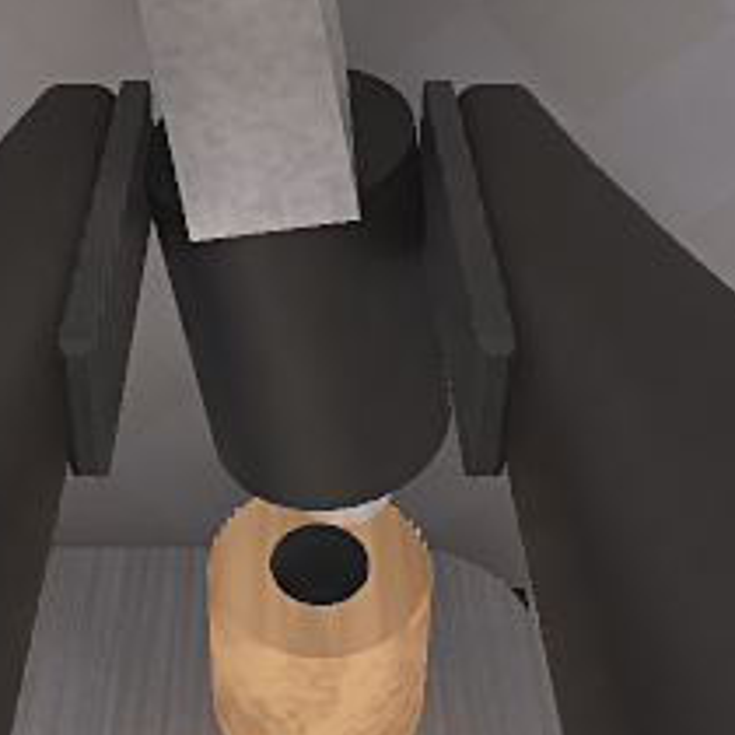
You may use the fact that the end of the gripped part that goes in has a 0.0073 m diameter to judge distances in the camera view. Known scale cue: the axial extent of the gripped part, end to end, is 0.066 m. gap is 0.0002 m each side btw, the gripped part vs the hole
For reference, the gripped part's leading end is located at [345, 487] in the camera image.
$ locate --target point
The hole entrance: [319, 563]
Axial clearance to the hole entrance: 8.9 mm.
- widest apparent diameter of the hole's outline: 100 px
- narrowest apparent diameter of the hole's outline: 82 px
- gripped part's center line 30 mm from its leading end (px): [279, 153]
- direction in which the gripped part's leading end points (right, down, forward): [0.16, 0.84, 0.51]
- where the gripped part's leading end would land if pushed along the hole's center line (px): [342, 570]
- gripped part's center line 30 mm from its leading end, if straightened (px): [356, 137]
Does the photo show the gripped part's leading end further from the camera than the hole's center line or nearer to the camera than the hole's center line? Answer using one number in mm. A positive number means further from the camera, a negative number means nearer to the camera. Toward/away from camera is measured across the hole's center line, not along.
-0.6
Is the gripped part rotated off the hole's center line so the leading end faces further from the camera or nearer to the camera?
further
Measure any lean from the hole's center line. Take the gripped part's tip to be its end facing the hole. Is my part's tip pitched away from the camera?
Yes.
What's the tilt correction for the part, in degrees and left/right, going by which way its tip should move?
9° left
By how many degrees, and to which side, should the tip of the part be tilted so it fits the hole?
9° to the left
